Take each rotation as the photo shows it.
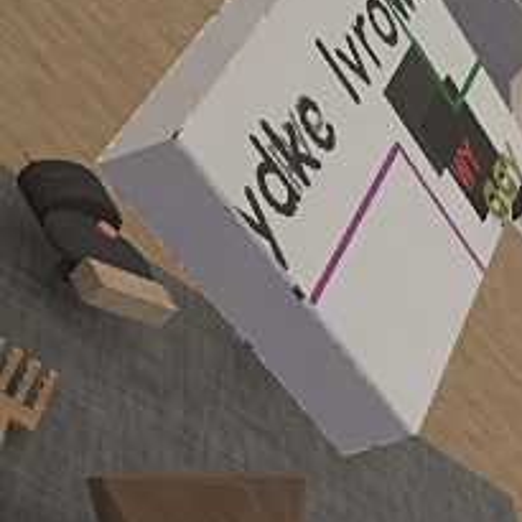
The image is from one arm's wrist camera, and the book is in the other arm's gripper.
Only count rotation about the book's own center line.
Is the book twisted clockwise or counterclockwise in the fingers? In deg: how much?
Clockwise, 18°
